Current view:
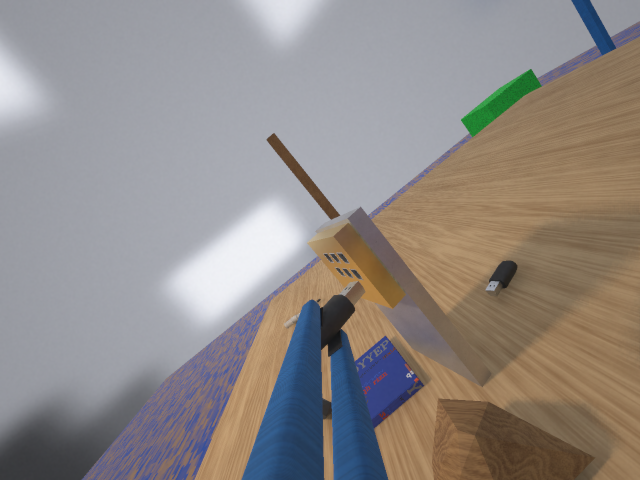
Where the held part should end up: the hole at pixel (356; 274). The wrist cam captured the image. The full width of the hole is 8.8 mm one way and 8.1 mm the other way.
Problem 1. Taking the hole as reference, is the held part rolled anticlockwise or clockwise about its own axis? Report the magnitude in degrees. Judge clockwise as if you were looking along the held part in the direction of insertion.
Unclear from this view: probably between 9 deg clockwise and 21 deg anticlockwise. A closer look or another angle would help.

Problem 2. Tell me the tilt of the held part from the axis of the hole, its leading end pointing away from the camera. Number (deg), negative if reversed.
13

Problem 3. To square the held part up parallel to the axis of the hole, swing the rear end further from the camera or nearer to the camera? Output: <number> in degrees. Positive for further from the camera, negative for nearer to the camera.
13

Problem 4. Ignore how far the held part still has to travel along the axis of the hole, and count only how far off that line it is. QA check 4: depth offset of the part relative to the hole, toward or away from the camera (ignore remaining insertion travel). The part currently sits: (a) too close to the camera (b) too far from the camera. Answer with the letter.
a

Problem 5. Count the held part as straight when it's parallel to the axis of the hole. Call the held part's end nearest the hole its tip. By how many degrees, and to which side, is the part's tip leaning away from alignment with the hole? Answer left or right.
3 degrees, left

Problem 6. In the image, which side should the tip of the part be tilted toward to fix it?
Right
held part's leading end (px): (358, 286)
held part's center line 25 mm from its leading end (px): (327, 321)
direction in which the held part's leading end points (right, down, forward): [0.66, -0.58, 0.47]
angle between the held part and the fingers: 55 deg
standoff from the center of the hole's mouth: 13 mm
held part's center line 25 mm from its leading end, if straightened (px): (324, 321)
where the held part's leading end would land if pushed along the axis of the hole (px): (375, 269)
